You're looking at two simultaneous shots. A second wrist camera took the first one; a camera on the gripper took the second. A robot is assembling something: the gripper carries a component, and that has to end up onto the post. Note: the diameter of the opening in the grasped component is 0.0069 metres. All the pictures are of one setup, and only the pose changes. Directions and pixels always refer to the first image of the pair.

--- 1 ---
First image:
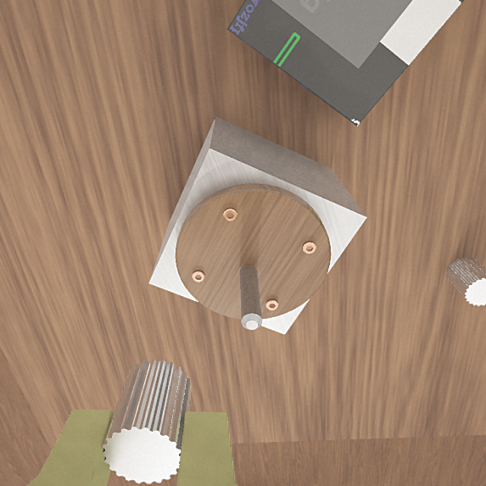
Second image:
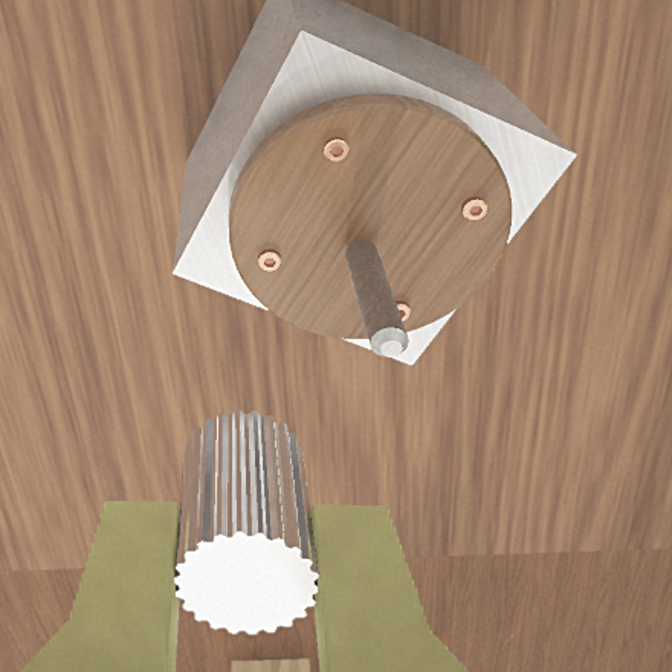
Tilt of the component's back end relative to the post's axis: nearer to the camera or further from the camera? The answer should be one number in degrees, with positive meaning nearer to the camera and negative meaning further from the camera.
4

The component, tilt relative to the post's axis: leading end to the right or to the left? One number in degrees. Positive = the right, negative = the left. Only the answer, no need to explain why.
1

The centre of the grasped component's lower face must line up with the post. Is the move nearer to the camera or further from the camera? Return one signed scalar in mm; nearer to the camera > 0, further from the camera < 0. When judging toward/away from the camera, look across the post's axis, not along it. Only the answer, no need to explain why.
5.6

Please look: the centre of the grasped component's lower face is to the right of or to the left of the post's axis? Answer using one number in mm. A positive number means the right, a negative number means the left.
-25.5
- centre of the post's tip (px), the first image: (252, 325)
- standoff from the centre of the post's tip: 19.3 mm

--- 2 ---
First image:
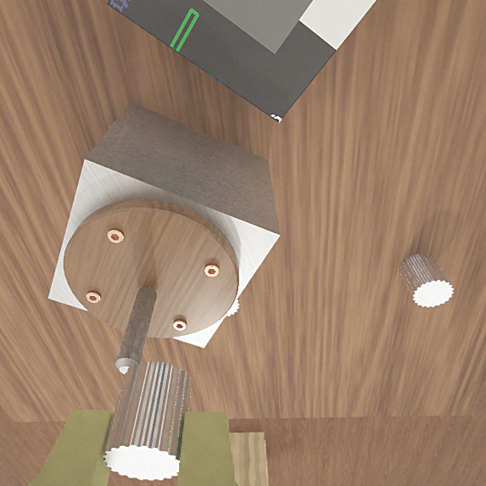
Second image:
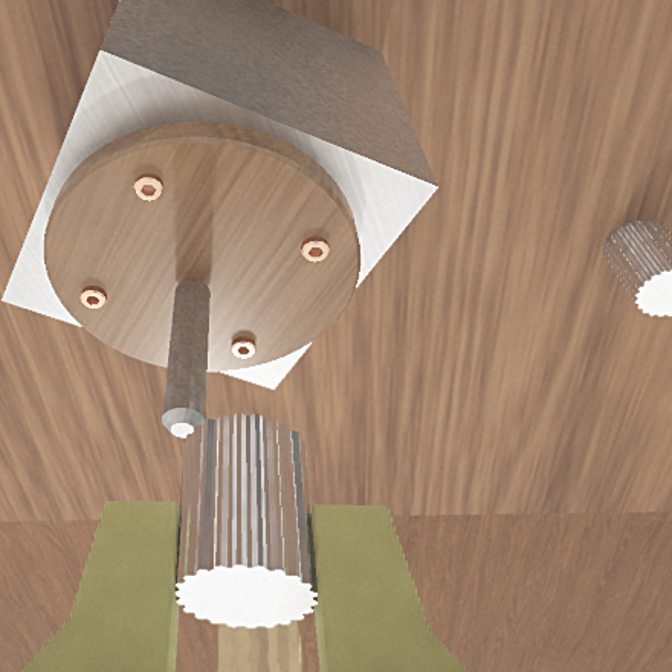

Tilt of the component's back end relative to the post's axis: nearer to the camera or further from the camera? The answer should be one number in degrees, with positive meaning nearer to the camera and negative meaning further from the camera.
-2

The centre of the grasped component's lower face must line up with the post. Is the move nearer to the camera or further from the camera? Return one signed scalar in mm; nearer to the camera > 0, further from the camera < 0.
-2.2

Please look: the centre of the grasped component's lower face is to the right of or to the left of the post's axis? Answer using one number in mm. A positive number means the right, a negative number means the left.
9.0
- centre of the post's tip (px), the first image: (126, 370)
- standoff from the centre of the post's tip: 2.4 mm

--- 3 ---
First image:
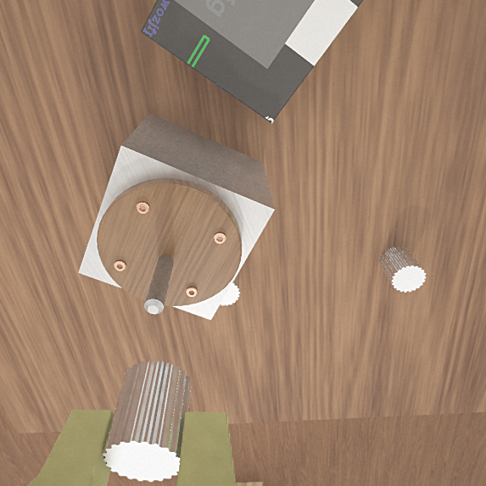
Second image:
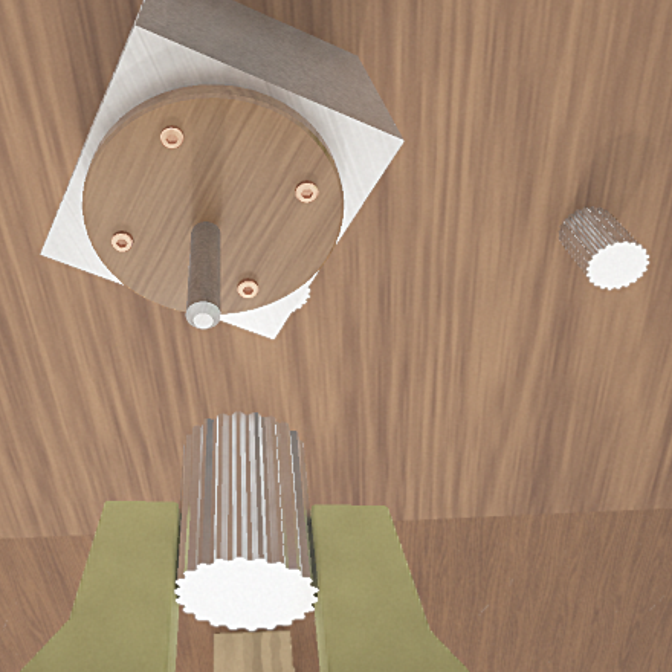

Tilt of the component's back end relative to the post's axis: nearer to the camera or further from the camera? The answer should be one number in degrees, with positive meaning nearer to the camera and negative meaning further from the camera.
-5

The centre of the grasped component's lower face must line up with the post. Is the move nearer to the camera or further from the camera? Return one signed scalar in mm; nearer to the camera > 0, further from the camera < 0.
-2.3

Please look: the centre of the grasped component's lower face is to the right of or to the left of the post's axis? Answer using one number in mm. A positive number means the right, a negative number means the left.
6.2
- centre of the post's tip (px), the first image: (153, 309)
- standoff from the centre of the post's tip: 28.0 mm

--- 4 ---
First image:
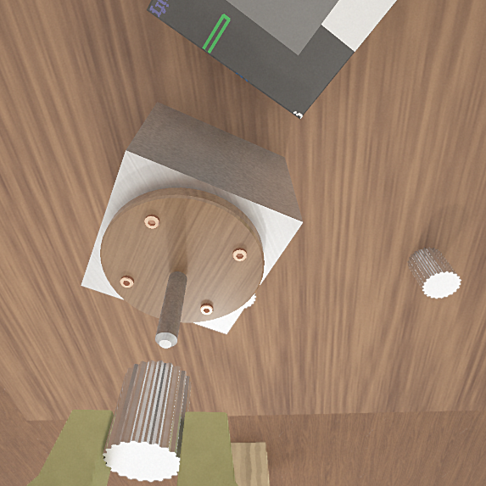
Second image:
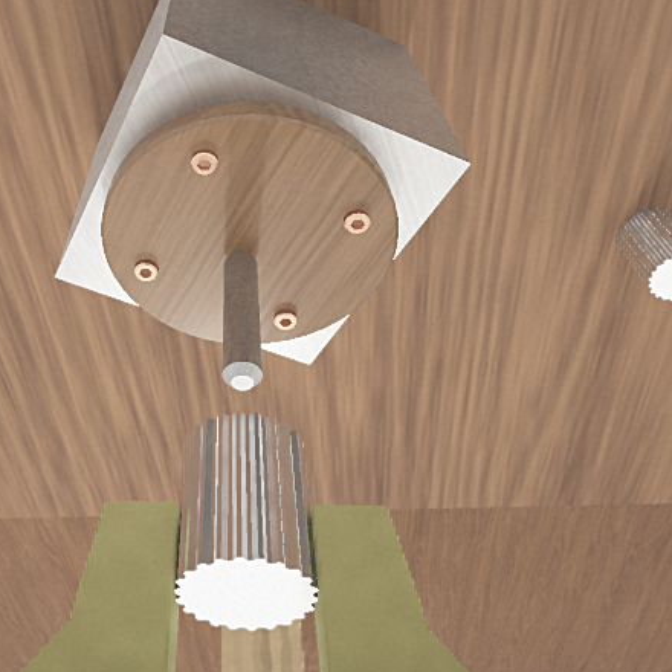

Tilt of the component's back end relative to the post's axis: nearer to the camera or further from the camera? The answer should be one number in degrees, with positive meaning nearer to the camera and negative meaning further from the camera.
0

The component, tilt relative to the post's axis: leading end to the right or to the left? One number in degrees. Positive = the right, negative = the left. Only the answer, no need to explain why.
0

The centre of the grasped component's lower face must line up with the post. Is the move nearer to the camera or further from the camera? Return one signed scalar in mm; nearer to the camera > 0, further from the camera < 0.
0.0

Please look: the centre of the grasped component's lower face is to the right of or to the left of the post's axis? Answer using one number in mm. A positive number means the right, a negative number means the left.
0.0
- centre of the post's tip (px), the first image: (165, 344)
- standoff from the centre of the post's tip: 11.7 mm
